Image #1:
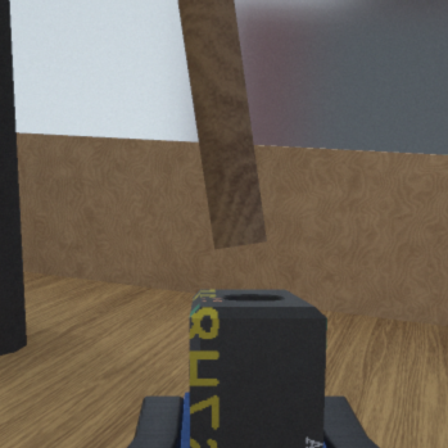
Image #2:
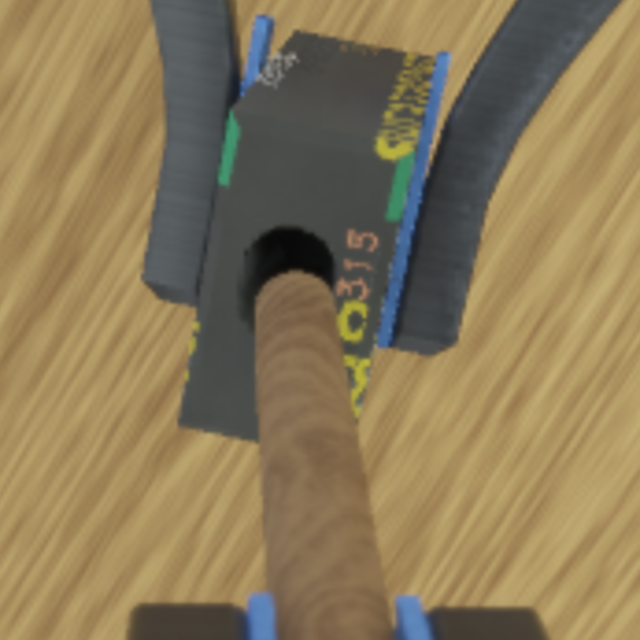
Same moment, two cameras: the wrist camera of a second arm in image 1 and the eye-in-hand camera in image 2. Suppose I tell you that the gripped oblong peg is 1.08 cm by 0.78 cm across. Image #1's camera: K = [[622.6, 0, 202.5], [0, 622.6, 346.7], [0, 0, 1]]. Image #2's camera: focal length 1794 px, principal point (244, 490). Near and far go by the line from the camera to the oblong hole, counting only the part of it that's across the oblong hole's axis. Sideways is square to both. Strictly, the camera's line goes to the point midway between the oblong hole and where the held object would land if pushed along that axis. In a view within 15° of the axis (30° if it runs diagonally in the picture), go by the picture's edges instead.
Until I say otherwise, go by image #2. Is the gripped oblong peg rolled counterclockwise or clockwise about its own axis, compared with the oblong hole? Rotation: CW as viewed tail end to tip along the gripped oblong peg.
counterclockwise

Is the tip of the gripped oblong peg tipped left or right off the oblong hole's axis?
left

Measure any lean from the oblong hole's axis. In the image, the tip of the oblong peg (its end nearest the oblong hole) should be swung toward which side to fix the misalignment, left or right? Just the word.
right

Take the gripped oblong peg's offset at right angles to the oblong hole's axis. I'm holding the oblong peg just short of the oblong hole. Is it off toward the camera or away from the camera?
It's off away from the camera.

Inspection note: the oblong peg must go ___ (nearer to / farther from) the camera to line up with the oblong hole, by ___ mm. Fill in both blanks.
Nearer to, 0.8 mm
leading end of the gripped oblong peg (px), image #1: (240, 245)
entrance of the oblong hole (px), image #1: (252, 297)
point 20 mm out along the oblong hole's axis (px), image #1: (254, 169)
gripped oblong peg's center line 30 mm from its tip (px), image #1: (212, 49)
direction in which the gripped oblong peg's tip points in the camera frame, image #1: [0.15, 0.98, 0.16]
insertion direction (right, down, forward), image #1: [0.00, 0.99, 0.17]
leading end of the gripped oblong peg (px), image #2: (295, 325)
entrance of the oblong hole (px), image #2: (286, 286)
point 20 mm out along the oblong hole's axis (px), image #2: (261, 345)
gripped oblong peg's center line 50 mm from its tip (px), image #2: (319, 550)
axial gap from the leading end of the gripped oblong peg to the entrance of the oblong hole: 8.2 mm
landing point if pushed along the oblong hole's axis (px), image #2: (304, 301)
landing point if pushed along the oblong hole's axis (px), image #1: (239, 296)
